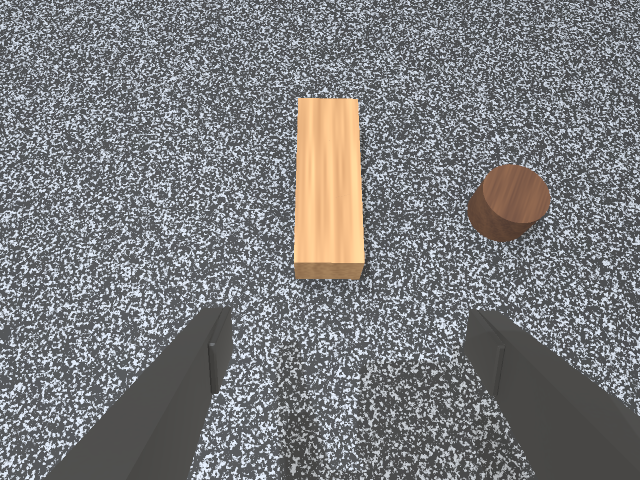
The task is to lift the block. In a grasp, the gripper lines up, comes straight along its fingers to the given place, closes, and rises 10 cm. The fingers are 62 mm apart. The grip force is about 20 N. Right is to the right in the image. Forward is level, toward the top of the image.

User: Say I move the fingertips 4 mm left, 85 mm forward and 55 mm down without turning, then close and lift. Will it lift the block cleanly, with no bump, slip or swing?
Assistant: Yes

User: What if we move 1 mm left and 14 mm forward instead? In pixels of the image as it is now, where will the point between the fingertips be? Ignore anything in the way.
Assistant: (343, 279)

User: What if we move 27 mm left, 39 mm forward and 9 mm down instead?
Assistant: (260, 212)

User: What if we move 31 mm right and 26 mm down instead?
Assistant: (438, 345)

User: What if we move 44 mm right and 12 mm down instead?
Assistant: (497, 337)

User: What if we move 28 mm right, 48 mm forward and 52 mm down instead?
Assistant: (402, 240)

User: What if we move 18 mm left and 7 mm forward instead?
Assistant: (283, 304)

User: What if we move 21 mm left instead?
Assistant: (271, 329)

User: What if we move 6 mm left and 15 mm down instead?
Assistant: (324, 337)
